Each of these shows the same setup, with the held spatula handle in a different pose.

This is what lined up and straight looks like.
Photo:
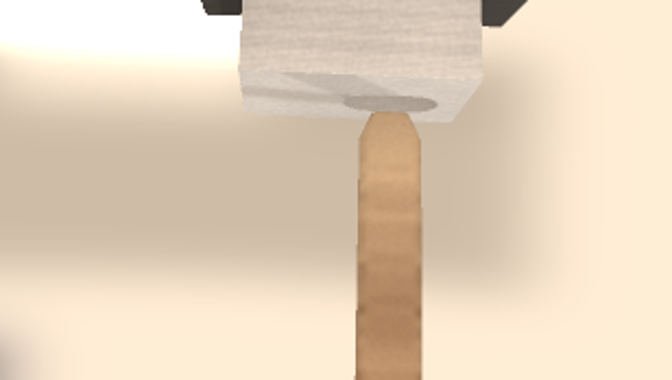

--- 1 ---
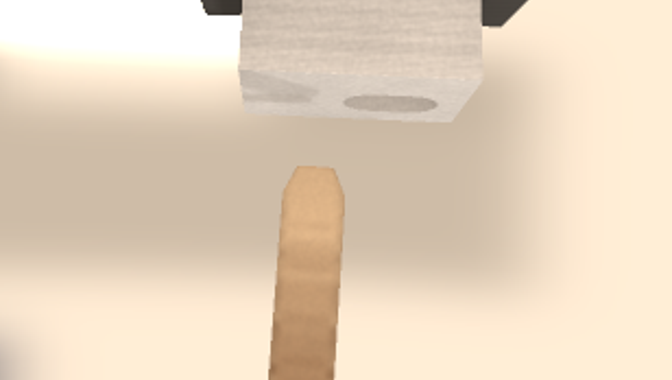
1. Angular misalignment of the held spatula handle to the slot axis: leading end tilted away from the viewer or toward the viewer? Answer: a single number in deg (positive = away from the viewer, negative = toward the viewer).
-5
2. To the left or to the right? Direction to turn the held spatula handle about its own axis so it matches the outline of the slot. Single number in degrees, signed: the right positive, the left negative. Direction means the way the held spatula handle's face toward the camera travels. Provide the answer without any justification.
2
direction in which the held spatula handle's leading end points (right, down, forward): [0.08, -0.97, 0.24]

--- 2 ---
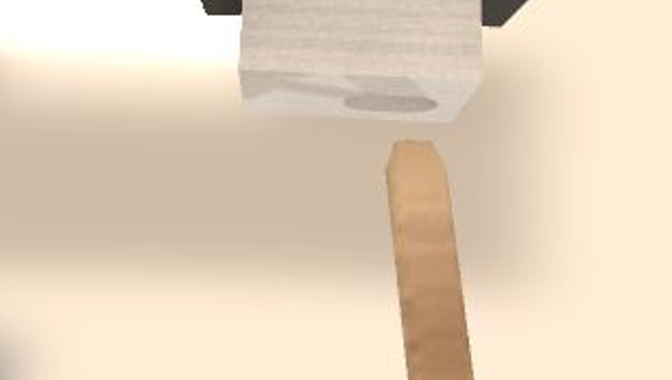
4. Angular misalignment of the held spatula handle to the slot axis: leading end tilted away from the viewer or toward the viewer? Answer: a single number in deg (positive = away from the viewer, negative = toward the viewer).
1
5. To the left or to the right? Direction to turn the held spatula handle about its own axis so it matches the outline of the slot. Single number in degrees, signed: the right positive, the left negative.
-15
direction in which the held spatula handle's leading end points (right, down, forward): [-0.06, -0.94, 0.35]

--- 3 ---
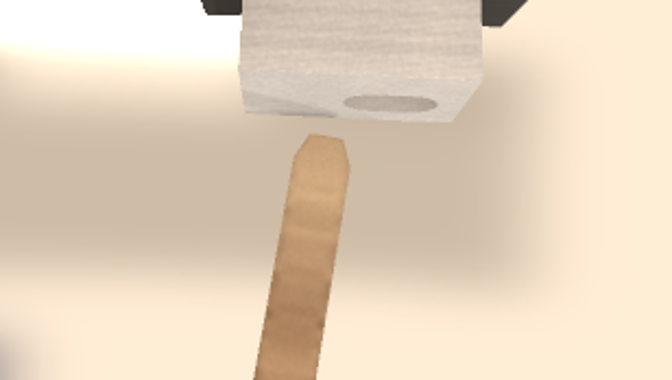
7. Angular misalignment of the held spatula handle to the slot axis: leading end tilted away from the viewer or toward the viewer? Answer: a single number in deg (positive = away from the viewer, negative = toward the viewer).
-2
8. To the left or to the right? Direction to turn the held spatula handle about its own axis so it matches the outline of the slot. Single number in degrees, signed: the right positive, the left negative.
0
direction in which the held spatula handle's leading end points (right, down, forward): [0.19, -0.94, 0.27]

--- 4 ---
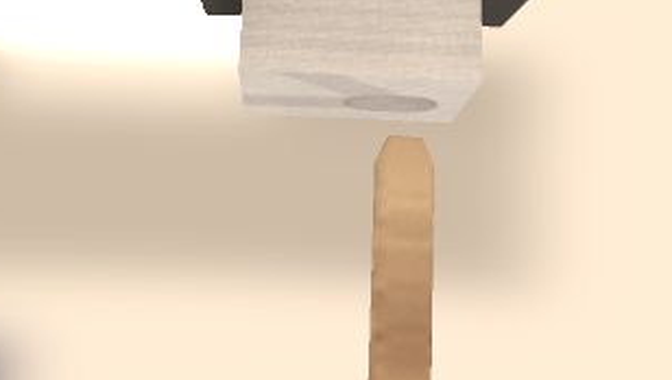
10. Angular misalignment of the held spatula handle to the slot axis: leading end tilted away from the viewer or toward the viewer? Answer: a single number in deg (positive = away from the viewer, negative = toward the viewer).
-4
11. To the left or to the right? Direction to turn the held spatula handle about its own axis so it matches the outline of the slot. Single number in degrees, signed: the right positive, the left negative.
-18
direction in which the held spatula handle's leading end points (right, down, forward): [0.06, -0.97, 0.24]

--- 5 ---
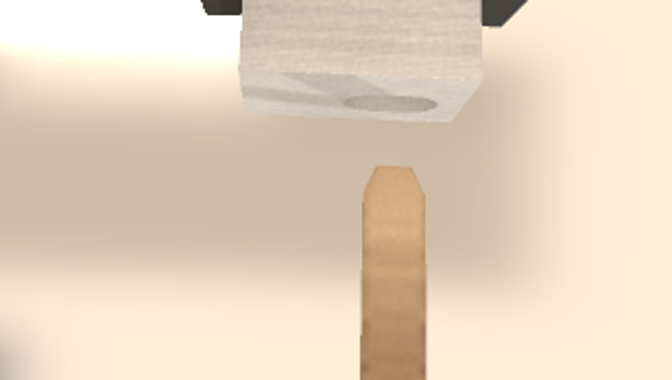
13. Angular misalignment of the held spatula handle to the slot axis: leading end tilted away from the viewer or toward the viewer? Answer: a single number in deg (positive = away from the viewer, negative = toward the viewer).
3
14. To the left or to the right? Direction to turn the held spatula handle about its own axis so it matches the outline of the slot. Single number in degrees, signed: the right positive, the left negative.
3
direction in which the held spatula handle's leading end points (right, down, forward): [0.06, -0.93, 0.36]

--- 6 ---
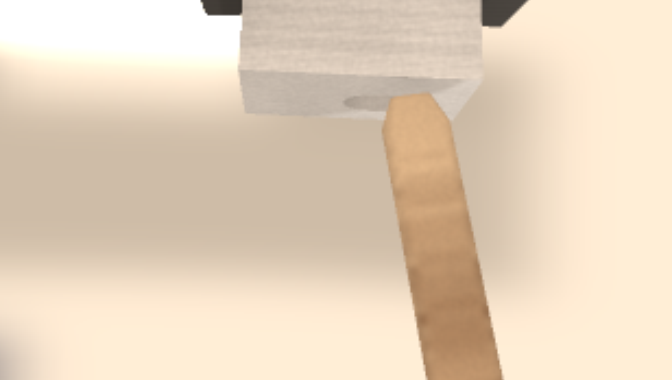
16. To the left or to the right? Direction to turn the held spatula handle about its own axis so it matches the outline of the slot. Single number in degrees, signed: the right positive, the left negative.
-2
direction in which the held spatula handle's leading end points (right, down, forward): [-0.13, -0.94, 0.31]
